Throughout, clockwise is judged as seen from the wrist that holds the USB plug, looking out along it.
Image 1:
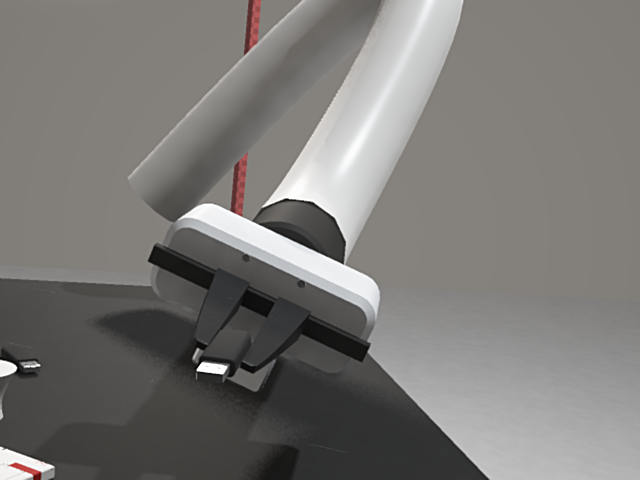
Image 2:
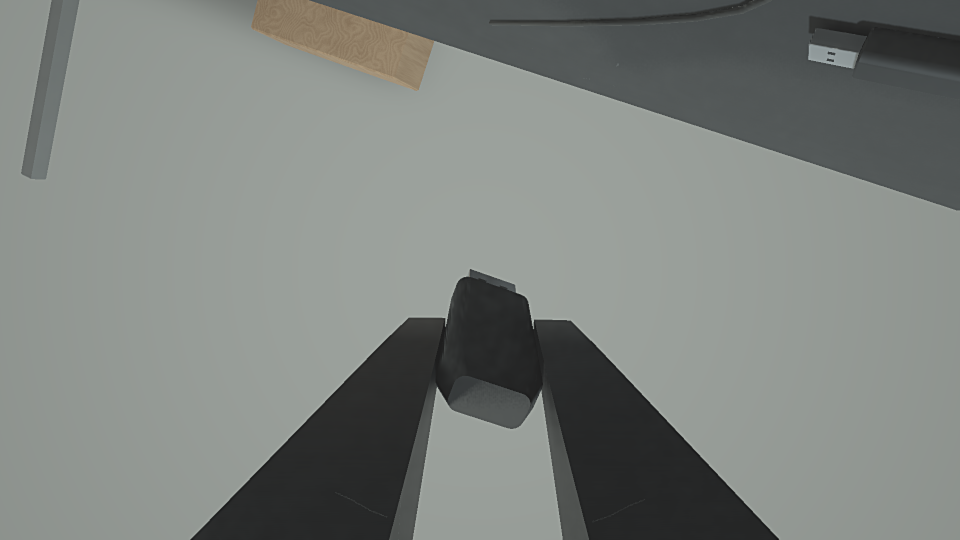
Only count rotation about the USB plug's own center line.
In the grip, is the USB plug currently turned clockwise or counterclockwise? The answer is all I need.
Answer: Clockwise
